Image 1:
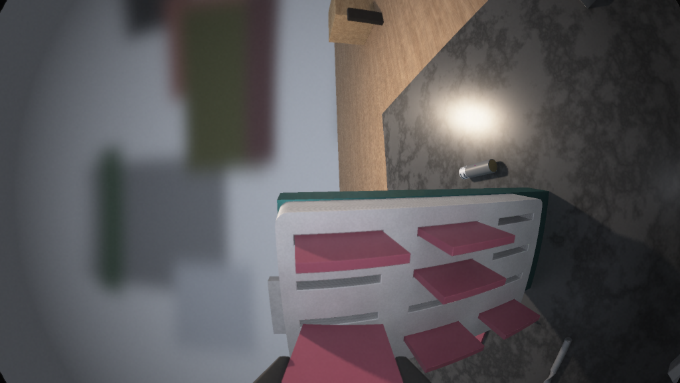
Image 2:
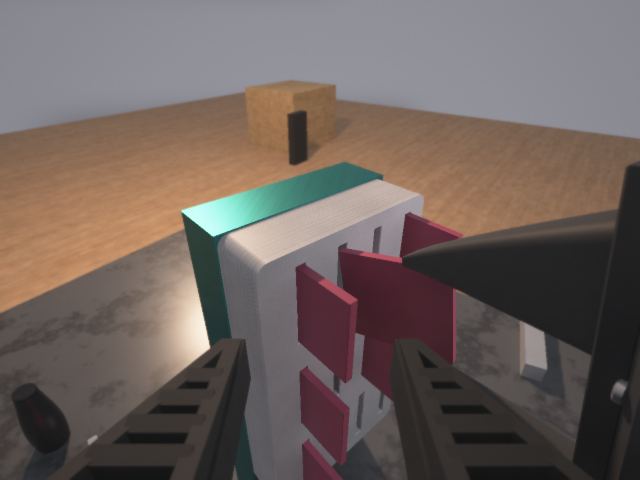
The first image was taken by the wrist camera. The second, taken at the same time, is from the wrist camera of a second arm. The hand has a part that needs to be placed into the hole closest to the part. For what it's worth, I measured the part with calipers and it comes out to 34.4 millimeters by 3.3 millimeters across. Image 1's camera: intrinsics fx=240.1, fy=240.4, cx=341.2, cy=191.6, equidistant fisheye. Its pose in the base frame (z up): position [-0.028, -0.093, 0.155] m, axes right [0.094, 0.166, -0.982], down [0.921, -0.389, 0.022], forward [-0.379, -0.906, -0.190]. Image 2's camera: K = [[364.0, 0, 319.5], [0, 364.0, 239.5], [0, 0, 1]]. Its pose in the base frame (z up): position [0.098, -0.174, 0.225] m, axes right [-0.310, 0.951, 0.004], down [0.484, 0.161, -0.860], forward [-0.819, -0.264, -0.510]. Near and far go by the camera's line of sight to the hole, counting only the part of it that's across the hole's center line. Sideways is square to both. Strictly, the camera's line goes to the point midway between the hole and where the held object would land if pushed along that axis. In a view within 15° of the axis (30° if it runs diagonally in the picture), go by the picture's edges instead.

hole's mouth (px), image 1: [340, 320]

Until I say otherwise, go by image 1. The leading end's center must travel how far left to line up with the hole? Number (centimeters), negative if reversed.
0.02
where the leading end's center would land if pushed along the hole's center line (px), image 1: [341, 322]
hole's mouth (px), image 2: [341, 283]
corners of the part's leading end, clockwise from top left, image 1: [303, 323], [383, 323], [382, 330], [303, 330]
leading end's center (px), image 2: [345, 290]
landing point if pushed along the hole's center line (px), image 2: [338, 285]
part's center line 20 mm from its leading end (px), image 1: [342, 352]

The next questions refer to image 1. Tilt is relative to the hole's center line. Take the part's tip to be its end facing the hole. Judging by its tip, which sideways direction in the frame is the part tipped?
Right

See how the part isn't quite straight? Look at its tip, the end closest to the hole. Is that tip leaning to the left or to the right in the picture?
Right
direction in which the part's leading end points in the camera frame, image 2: [-0.79, -0.13, 0.60]

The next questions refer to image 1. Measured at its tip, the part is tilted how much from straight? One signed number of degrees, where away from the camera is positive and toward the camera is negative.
+14.1°

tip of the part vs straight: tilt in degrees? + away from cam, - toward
+14.1°
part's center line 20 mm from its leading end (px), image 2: [393, 302]
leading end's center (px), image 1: [343, 328]

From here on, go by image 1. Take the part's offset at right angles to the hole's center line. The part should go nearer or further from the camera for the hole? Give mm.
Nearer, 1.4 mm.

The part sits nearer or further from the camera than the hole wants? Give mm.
Further, 1.4 mm.
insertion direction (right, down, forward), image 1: [-0.19, -0.13, 0.97]
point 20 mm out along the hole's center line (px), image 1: [350, 351]
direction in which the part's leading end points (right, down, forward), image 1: [0.01, 0.07, 1.00]
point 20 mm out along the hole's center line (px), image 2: [381, 309]
